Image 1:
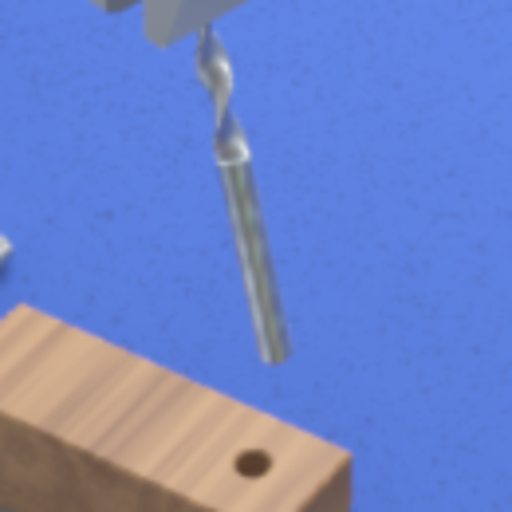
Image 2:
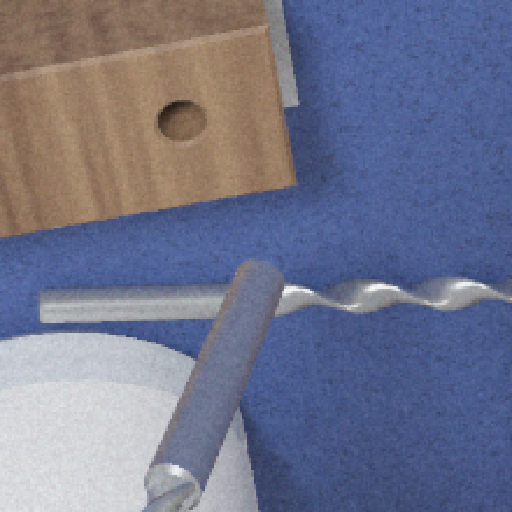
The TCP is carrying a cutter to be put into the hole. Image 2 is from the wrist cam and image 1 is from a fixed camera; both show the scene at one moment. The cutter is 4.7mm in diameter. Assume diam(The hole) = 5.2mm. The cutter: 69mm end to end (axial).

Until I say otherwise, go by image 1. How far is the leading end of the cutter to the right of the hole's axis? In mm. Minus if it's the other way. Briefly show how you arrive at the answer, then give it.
Leading end at (277, 357), hole at (252, 463)
Gap along the axis ≈ 25.1 mm
Pushed straight in, it lands at (276, 483)
Its miss has a component of 23.5 px to the right
Scale that way ≈ 7.1 px/mm
Offset = 23.5 / 7.1 = 3.3 mm
Final answer: +3.3
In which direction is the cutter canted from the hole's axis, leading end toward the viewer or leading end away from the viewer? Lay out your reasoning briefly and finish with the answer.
If it were straight, the cutter would be seen about 46° from end-on
It's seen about 64° from end-on
Its tail end leans 64 - 46 = 18° away from the viewer, so its leading end points toward the viewer
Final answer: toward
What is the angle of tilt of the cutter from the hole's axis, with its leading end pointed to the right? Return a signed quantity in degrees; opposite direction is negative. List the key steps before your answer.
Leading end at (277, 357)
30 mm back along its center line: (234, 161)
If it were straight, that would be at (279, 194)
The difference has a component of 46.3 px to the left
At about 7.63 px/mm, that's 46.3 / 7.63 = 6.1 mm
Its tail end leans asin(6.1 / 30) = 12° that way, so its leading end points to the right
Final answer: +12
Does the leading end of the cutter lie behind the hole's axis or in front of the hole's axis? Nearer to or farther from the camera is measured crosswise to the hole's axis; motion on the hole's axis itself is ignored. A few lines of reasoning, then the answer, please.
Image 1: leading end at (277, 357), hole at (252, 463)
Image 2: leading end at (261, 278), hole at (182, 123)
Let g be the gap along the axis, d the offset away from image 1's camera, and s the offset to the right in image 1
s ≈ 3.3 mm
In image 1 it looks 14.6 mm out along the axis: 0.7 g + 0.72 d = 14.6
In image 2 it looks 15.3 mm out along the axis: 0.56 g - 0.67 d - 0.48 s = 15.3
Solving: g = 25.2 mm, d = -4.2 mm
Final answer: in front
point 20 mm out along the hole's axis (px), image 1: (253, 363)
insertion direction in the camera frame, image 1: [-0.14, 0.73, 0.66]
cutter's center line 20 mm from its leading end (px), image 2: (206, 407)
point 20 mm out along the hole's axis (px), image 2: (200, 240)
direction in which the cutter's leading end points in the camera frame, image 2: [0.37, -0.43, 0.83]
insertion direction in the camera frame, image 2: [0.02, -0.51, 0.86]
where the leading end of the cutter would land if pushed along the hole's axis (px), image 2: (231, 127)
